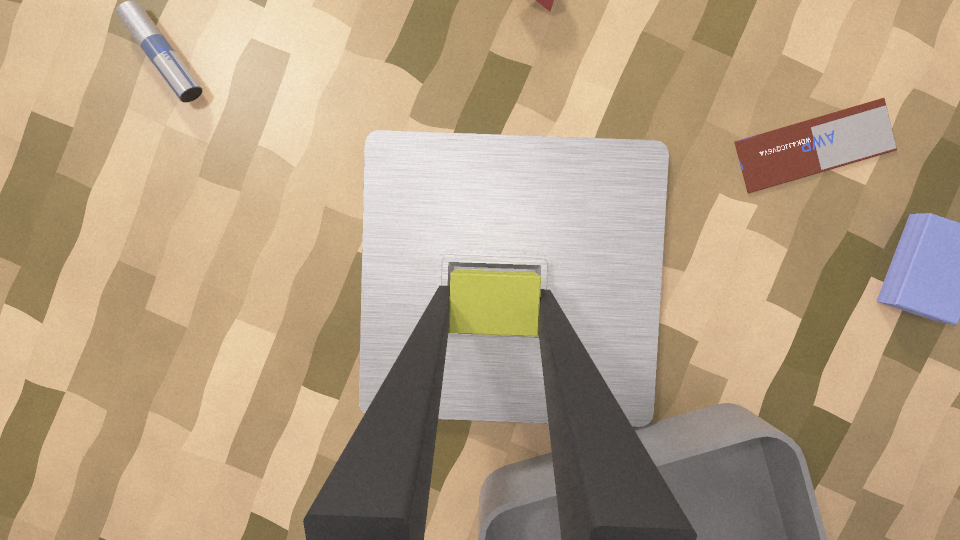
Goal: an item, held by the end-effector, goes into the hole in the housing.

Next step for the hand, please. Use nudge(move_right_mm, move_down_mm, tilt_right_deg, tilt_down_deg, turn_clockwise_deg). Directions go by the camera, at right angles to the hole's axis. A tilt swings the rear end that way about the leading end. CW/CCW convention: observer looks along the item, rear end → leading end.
nudge(0.0, -0.1, 0, 0, 0)
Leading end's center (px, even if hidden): [493, 297]
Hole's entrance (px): [493, 296]
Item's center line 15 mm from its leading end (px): [494, 301]
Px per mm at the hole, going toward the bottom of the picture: 2.3
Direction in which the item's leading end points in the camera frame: [0.01, -0.06, 1.00]
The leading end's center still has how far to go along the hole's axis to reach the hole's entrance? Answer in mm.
Hard to tell from nearly end-on: probably 0 to 4 mm. A look from the side would settle it.
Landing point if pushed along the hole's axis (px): [493, 297]
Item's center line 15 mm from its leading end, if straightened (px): [494, 301]
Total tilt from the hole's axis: 0°
